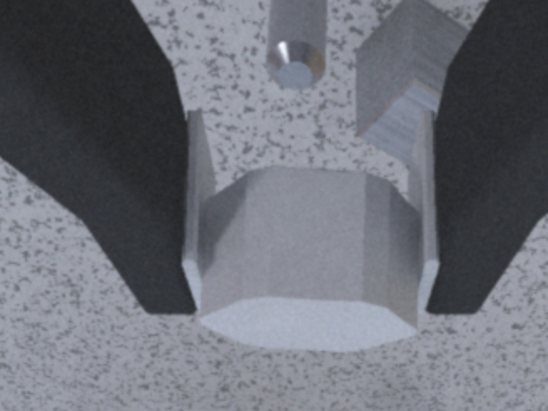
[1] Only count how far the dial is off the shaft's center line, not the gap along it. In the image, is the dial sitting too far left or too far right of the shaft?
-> Right

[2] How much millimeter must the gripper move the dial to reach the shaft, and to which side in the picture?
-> 2.9 mm to the left

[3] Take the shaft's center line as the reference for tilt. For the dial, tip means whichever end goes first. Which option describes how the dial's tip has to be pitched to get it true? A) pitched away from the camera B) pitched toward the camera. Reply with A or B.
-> A
